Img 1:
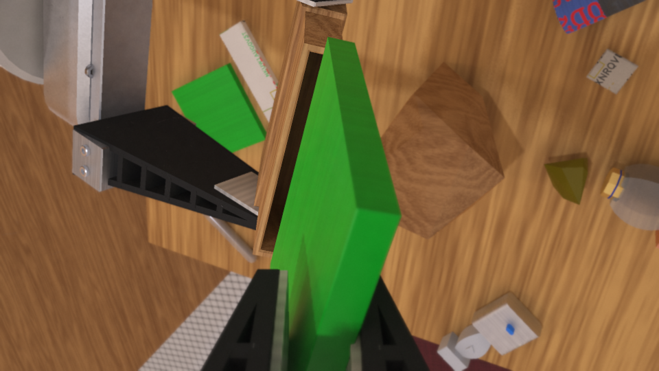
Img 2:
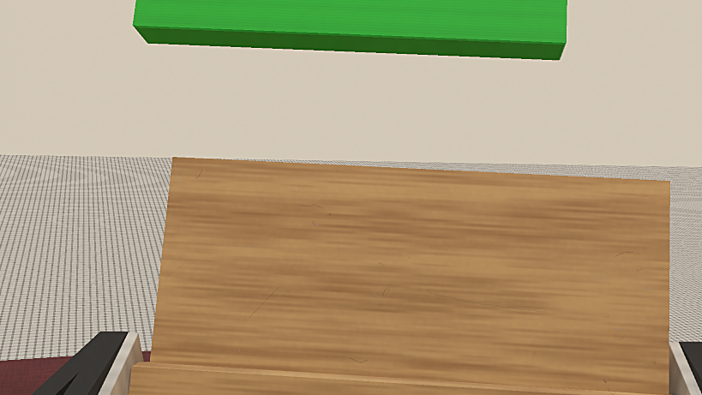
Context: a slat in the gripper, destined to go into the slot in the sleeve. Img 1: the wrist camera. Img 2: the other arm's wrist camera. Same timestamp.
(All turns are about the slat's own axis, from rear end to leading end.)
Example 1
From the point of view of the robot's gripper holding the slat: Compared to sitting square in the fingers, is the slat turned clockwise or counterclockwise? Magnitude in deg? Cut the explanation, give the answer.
Clockwise, 13 degrees
